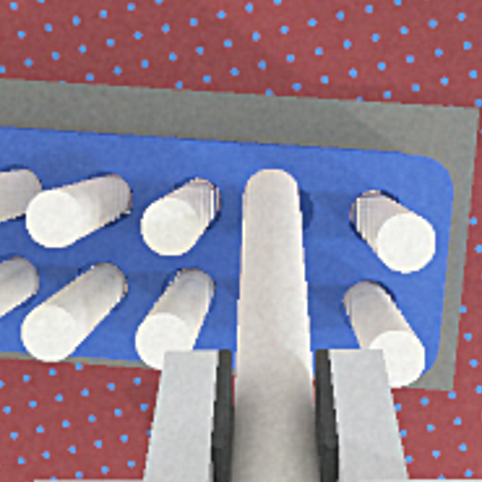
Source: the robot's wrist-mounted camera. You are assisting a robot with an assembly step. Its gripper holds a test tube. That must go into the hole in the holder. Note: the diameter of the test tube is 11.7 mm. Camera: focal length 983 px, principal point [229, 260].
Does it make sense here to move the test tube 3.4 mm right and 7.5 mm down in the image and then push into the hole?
No. Swing the test tube's back end 20° up in the image, pivoting on its tip. Then make that move, and push it straight in.
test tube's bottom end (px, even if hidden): [271, 192]
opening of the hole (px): [285, 211]
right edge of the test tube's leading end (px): [295, 192]
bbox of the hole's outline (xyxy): [258, 184, 312, 238]
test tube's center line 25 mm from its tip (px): [272, 243]
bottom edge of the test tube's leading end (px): [271, 214]
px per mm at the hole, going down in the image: 3.8
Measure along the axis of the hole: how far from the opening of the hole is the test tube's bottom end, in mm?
Can't tell exactly when looking along the axis: roughly 30 to 57 mm. A side view would settle it.
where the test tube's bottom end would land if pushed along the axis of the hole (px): [272, 182]
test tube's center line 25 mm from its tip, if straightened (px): [270, 200]
